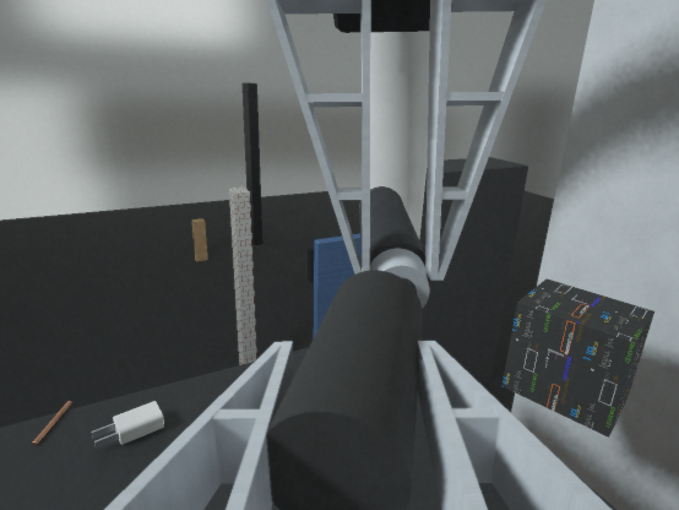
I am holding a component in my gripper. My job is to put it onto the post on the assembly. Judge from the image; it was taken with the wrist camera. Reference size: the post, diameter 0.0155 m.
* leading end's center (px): [377, 310]
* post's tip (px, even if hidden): [403, 305]
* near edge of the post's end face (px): [402, 296]
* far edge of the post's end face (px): [405, 314]
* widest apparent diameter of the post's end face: 20 px
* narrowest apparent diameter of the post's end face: 18 px
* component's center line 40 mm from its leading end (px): [342, 438]
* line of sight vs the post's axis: 27 deg
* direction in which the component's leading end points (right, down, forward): [0.18, -0.31, 0.93]
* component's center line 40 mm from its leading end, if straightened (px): [390, 441]
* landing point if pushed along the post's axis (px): [376, 307]
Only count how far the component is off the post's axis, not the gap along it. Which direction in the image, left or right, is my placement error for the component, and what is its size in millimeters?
Left, 6.1 mm
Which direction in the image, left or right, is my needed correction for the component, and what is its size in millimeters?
Right, 6.1 mm
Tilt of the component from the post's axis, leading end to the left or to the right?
right
